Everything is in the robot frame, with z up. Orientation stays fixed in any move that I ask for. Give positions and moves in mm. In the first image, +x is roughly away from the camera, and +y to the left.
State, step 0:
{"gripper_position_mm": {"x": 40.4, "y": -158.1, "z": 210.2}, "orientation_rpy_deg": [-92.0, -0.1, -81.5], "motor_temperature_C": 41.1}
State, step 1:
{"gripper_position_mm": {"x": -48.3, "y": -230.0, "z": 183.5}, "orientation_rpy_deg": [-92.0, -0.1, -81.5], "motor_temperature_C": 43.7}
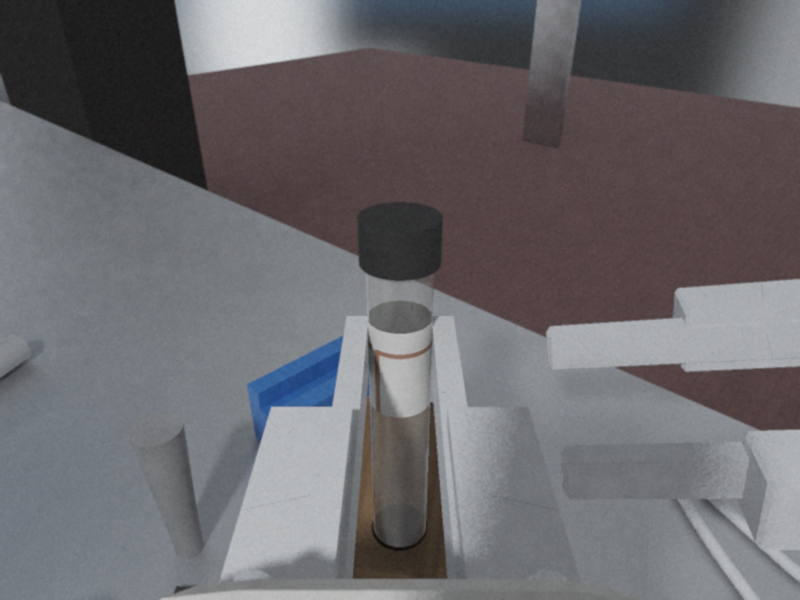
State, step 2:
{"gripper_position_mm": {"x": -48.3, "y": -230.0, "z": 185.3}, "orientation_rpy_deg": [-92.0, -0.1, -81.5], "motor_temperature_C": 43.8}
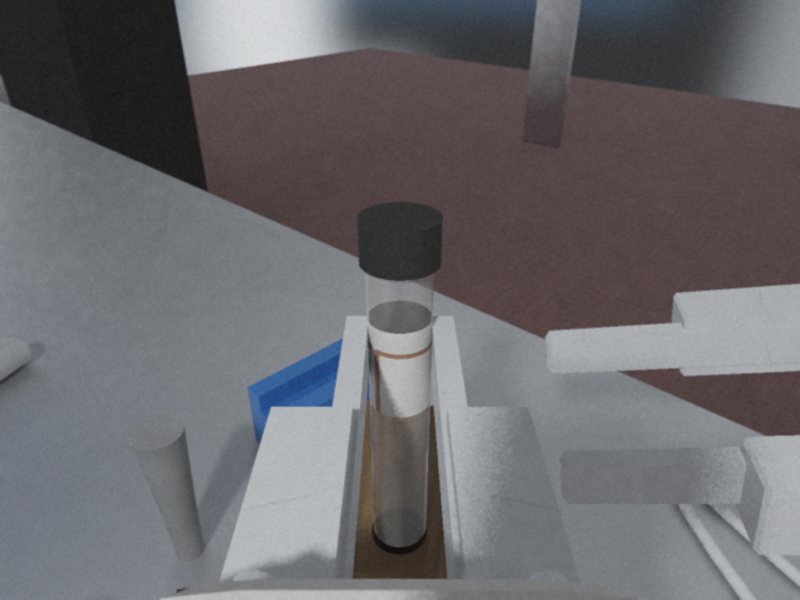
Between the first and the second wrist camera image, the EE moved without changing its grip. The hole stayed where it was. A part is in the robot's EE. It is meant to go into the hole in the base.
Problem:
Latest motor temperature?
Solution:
43.8 C

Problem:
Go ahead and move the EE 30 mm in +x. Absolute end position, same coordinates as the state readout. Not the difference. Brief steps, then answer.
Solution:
Now at {"x": -48.3, "y": -230.0, "z": 185.3}
Move by {"x": 30.0, "y": 0.0, "z": 0.0}
x: -48.3 + 30.0 = -18.3
y: -230.0 + 0.0 = -230.0
z: 185.3 + 0.0 = 185.3
Final answer: {"x": -18.3, "y": -230.0, "z": 185.3}
